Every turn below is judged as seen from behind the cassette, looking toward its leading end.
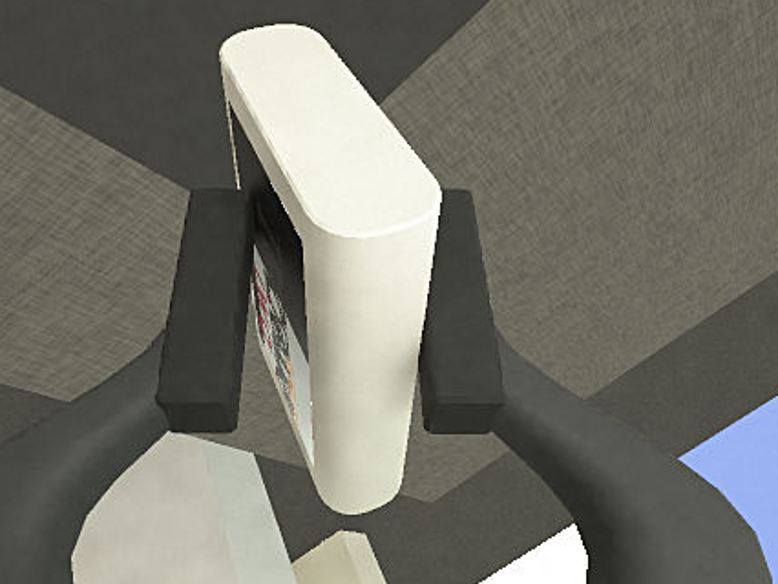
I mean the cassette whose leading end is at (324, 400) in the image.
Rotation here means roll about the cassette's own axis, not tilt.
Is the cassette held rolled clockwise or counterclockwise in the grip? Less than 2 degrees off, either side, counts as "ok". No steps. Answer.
Counterclockwise
